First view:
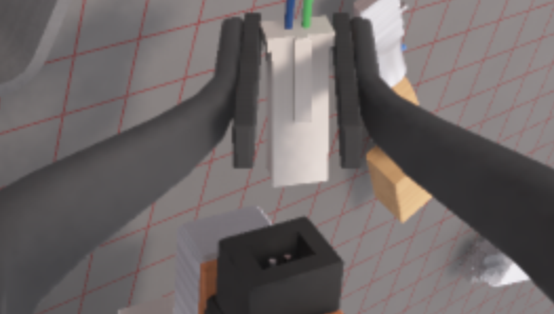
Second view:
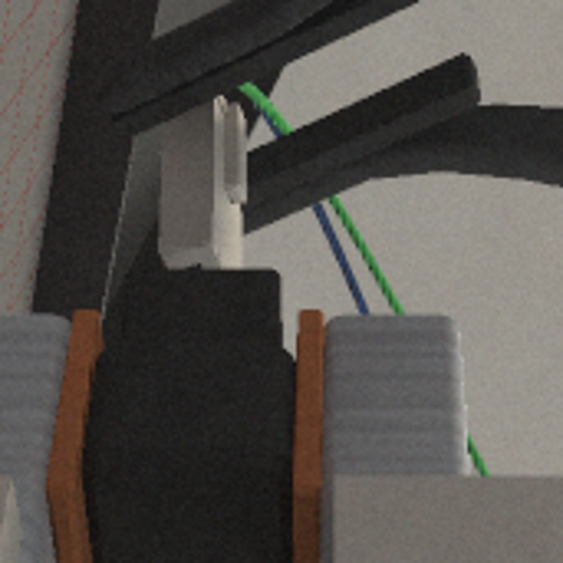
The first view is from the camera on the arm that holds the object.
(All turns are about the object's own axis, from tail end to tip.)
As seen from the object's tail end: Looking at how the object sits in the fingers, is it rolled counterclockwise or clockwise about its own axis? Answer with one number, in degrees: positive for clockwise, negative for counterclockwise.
-12
